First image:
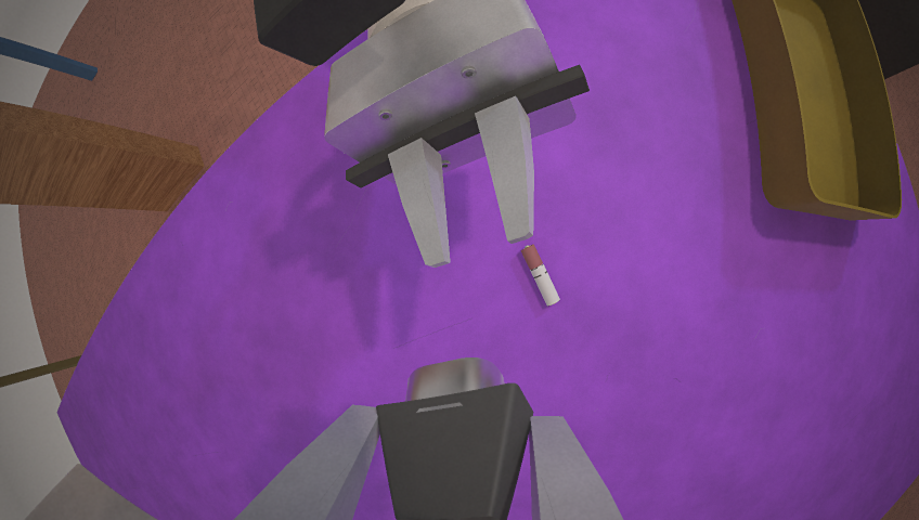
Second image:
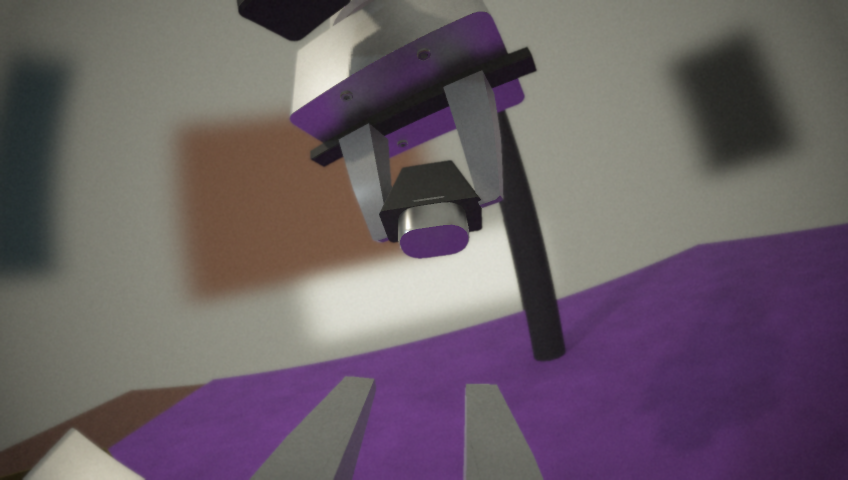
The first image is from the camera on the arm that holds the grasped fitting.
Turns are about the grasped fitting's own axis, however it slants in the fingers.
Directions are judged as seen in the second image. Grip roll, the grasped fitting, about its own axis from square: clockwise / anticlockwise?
Clockwise
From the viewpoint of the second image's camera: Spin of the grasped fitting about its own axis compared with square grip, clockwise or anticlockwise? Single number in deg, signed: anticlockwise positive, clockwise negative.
-19
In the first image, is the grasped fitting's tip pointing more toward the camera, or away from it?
Away
